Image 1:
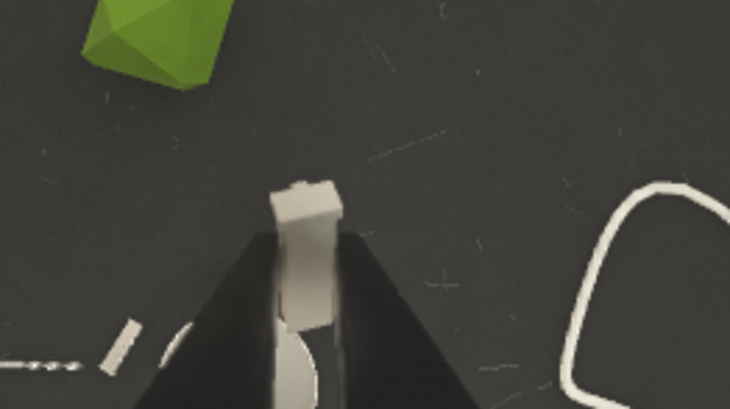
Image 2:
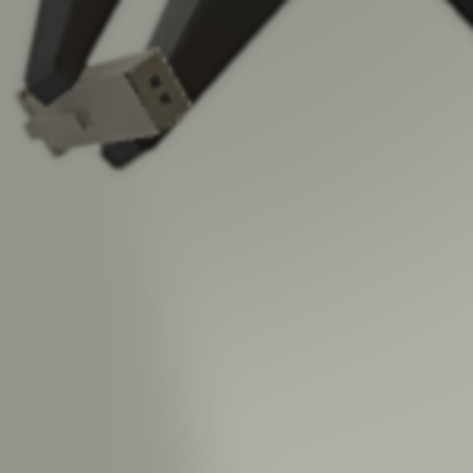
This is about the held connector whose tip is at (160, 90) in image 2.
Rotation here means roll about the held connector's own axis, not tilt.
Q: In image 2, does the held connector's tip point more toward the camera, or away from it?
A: toward
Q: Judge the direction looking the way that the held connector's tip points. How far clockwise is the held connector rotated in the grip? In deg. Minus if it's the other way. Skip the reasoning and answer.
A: -16.5
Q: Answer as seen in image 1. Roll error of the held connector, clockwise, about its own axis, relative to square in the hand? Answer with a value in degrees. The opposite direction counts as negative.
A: -16.5
